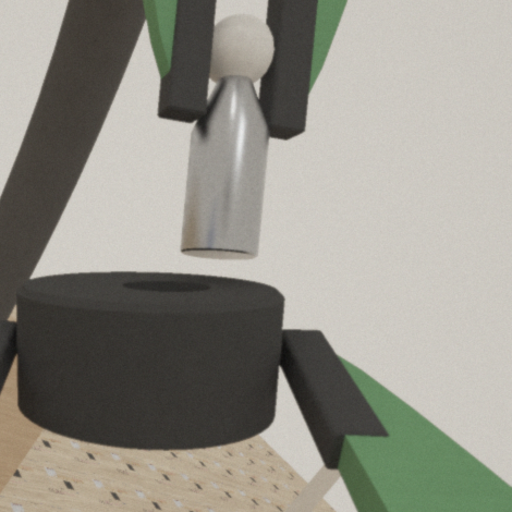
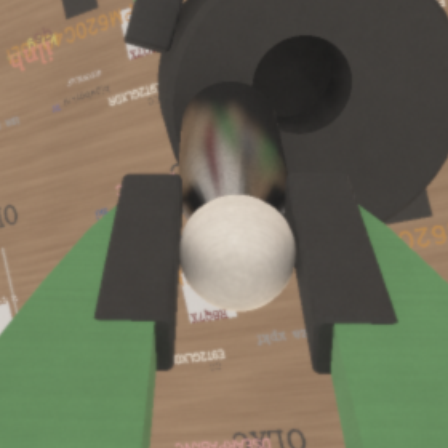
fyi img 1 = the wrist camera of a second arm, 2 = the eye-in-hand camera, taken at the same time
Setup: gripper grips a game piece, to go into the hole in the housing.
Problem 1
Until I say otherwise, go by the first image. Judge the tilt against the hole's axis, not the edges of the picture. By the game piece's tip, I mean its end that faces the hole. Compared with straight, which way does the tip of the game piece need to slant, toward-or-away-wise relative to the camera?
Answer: Away from the camera

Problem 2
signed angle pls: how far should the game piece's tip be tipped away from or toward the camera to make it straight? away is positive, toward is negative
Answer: +11°

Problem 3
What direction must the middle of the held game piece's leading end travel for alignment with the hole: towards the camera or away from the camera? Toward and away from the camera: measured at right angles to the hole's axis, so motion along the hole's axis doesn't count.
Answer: Towards

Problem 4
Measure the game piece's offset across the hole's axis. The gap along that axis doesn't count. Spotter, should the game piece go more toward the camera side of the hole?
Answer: Yes

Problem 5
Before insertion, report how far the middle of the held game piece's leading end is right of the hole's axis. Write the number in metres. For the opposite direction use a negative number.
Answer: 0.012
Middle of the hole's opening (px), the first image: (166, 286)
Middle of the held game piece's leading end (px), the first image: (218, 255)
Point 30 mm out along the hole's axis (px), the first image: (171, 148)
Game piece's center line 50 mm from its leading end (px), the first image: (238, 45)
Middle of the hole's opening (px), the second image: (302, 85)
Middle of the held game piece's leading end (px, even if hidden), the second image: (229, 125)
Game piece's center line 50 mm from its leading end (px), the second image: (237, 258)
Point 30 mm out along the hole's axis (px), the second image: (342, 118)
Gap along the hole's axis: 0.006 m
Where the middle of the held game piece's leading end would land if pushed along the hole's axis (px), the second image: (224, 118)
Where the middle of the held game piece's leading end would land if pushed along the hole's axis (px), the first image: (216, 281)
